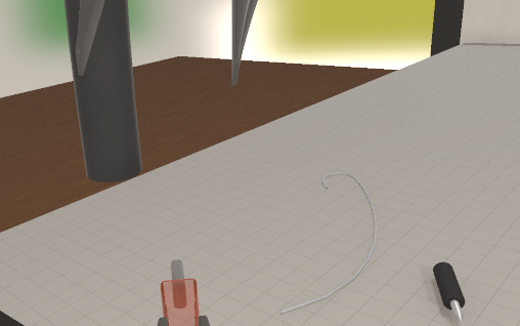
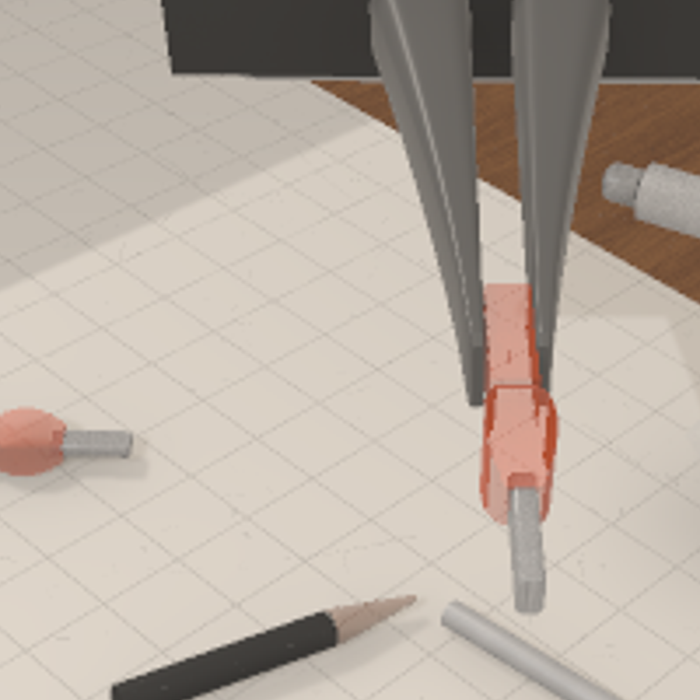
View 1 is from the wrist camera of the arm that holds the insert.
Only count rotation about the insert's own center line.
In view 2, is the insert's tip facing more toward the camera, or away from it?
toward

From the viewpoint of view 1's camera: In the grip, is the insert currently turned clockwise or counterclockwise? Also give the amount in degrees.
2° counterclockwise
